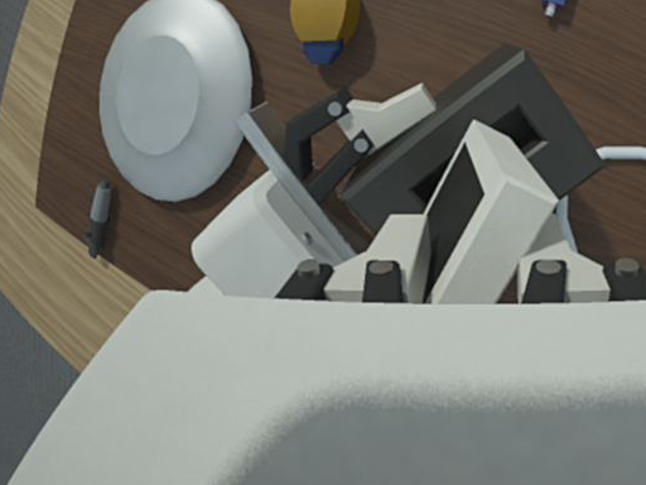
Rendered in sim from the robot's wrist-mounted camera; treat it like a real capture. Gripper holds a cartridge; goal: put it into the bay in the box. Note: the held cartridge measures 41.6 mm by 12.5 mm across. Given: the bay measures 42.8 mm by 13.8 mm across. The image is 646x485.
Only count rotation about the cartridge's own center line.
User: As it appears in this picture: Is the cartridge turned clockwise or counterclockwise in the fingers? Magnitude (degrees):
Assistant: 29.5 degrees clockwise
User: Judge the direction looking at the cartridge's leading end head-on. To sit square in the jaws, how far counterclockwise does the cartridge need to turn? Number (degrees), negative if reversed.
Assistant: -29.5
